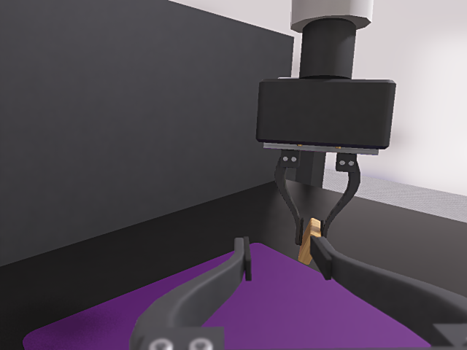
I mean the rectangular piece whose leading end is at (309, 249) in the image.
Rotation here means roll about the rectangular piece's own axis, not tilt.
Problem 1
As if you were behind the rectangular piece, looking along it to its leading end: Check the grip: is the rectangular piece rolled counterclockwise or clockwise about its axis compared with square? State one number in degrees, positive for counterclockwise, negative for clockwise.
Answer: 19
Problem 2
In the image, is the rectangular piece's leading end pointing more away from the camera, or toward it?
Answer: Toward
